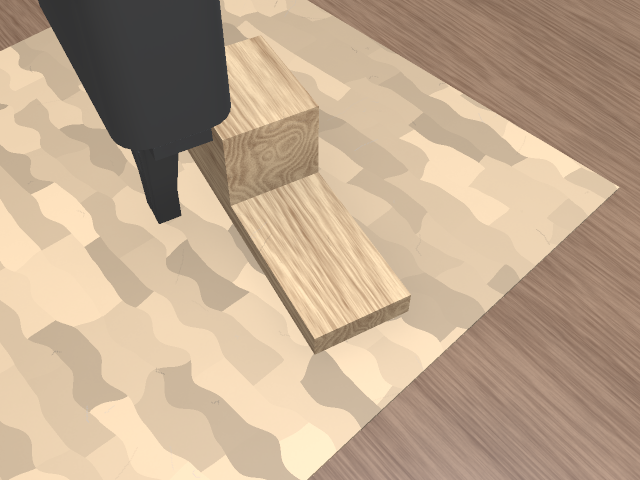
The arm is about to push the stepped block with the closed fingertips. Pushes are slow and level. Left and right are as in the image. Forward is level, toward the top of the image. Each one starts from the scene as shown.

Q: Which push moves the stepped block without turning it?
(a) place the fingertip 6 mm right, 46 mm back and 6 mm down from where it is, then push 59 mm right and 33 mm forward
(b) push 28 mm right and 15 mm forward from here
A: (b)
